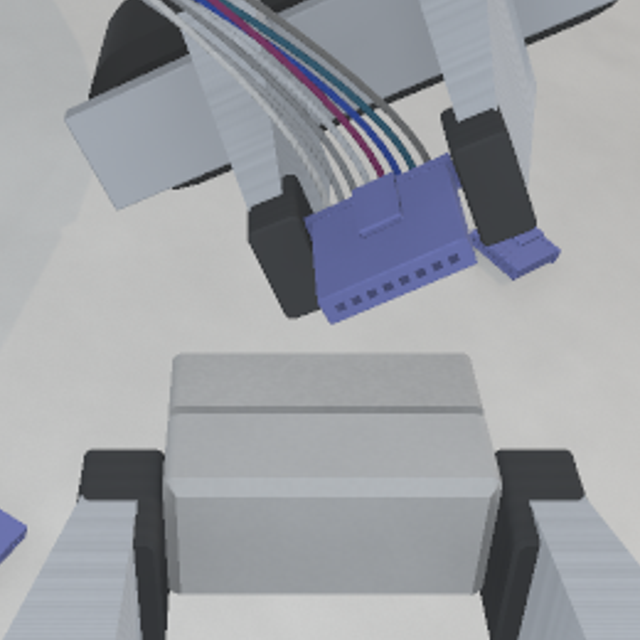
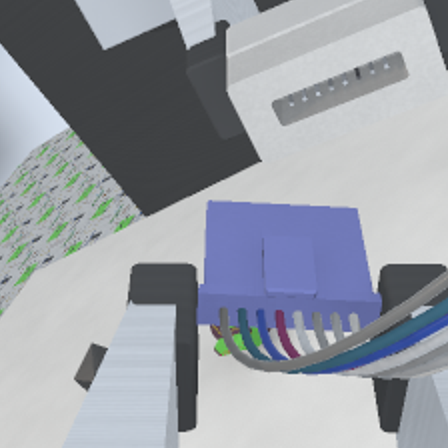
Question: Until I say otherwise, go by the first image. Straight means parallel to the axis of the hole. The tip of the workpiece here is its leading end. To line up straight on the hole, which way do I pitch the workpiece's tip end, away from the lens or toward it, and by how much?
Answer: Toward the lens, 3°

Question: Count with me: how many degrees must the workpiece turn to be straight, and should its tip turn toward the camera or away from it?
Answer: 3 degrees, toward the camera.

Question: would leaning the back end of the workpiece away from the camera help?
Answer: yes

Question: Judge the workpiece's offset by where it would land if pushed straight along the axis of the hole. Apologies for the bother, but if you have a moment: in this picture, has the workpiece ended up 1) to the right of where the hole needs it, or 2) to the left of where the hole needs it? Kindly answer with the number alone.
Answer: 1

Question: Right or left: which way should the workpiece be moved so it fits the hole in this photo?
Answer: left

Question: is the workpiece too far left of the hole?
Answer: no
